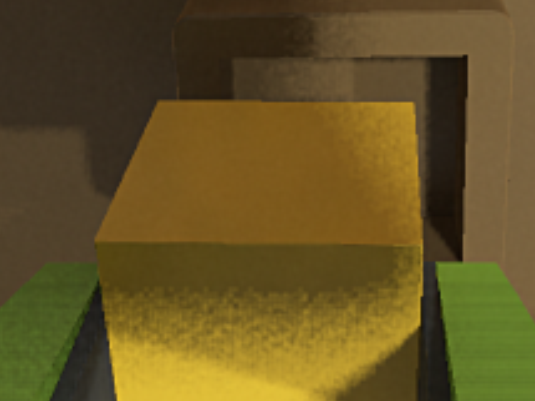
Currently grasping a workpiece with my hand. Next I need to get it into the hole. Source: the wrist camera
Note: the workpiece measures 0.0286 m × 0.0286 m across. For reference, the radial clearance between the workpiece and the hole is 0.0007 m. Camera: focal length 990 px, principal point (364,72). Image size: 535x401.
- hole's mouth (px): (346,167)
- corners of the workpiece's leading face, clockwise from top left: (158,100), (414,102), (409,308), (179,305)
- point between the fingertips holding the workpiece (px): (274,312)
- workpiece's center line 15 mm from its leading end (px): (277,288)
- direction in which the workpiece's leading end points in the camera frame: [0.02, -0.42, 0.91]
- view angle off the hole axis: 28°
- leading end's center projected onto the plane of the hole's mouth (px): (295,173)
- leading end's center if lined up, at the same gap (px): (344,203)
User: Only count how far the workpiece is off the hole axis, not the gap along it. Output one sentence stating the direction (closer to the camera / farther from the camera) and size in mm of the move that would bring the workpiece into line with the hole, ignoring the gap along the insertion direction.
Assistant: Move it 1.3 mm closer to the camera.
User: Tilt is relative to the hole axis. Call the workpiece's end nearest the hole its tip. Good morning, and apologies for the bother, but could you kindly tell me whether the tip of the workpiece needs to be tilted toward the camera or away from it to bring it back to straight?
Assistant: Away
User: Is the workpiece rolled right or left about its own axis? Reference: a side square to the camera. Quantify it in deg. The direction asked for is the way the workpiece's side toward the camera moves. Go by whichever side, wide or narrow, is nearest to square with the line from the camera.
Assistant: left, 9°
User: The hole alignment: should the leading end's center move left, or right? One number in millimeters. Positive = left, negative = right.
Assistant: -6.3
